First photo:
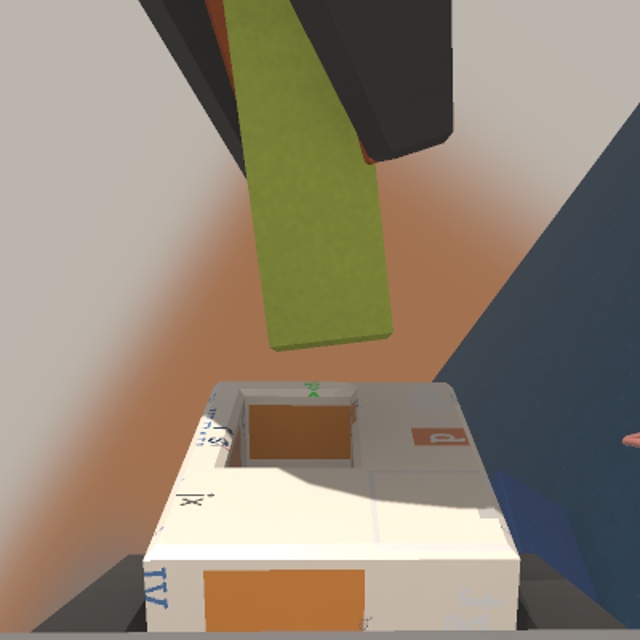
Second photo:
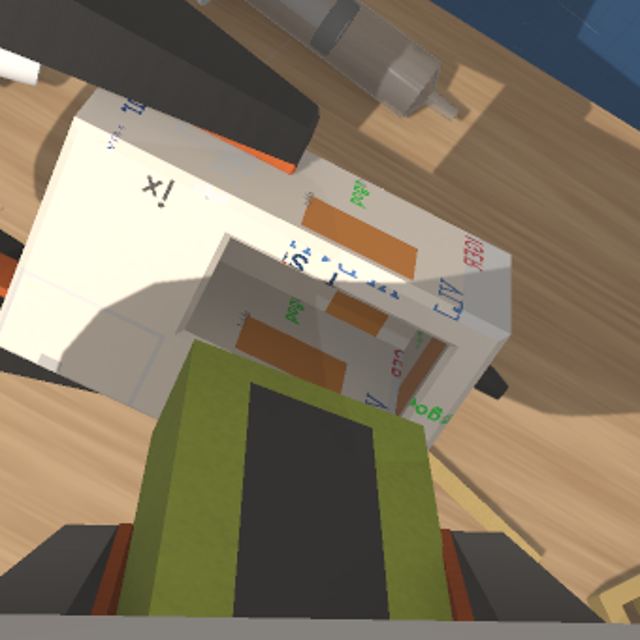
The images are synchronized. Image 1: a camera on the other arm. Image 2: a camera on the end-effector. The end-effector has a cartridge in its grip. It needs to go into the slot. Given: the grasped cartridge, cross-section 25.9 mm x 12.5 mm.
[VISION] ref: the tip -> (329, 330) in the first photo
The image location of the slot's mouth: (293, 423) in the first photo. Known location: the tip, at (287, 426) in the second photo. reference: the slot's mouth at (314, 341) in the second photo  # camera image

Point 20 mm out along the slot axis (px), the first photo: (292, 250)
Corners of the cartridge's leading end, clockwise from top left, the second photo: (198, 343), (414, 424), (369, 503), (160, 428)
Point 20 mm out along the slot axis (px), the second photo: (285, 449)
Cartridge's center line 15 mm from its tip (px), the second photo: (285, 512)
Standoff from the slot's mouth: 10.9 mm
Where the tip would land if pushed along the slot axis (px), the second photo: (302, 369)
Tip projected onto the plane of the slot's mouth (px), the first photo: (329, 422)
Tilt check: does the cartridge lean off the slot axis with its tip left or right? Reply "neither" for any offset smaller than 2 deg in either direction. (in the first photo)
Right
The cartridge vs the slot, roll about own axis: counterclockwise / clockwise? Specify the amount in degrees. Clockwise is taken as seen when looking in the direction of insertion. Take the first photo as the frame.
2 deg counterclockwise
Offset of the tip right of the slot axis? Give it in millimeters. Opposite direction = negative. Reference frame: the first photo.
4.2
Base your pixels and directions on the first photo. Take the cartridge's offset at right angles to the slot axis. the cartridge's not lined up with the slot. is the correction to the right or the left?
to the left
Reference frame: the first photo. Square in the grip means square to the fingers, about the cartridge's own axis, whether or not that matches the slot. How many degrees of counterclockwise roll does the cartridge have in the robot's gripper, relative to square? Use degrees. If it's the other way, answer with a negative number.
-22
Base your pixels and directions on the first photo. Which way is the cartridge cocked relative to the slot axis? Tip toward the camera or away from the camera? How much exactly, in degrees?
6 deg toward
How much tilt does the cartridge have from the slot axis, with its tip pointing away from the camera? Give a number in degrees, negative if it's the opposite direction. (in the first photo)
-6
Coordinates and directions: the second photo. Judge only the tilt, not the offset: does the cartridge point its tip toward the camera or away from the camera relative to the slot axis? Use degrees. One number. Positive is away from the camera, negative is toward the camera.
6
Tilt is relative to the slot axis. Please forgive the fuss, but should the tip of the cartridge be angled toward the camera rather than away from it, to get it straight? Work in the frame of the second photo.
Yes
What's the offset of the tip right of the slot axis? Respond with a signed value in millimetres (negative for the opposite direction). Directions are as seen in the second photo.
-0.4
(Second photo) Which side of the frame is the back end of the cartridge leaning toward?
Right
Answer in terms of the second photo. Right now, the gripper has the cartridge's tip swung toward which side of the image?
Left
